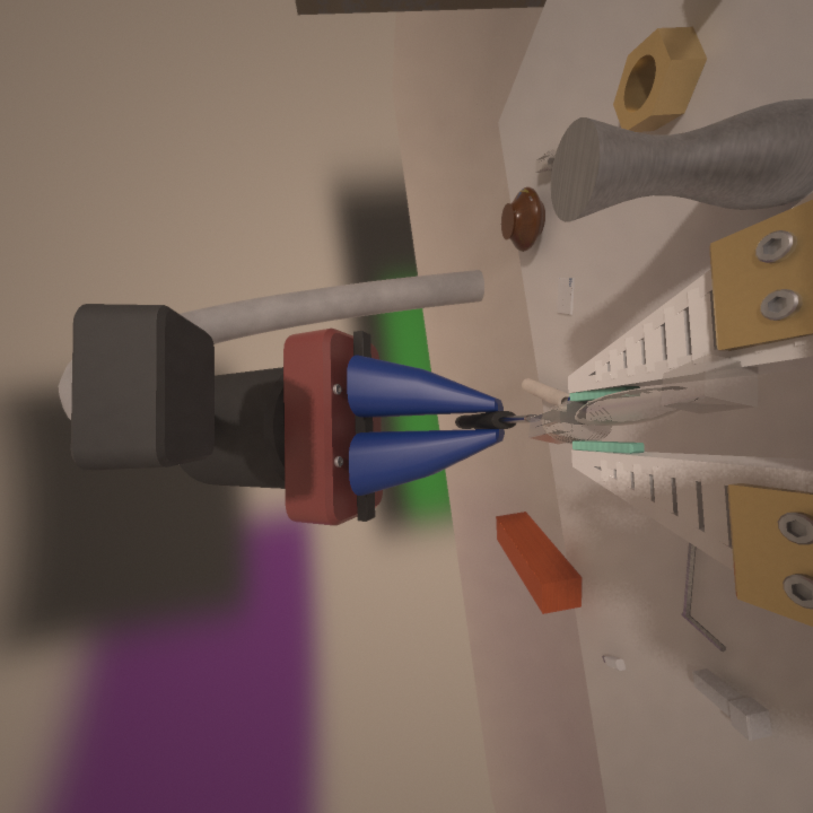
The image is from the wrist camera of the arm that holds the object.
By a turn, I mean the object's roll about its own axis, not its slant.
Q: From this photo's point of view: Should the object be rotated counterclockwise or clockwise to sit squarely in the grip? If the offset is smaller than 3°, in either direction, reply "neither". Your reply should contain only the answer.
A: Counterclockwise

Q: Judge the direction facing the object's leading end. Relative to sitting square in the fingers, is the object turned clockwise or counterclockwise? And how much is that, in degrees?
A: 14° counterclockwise
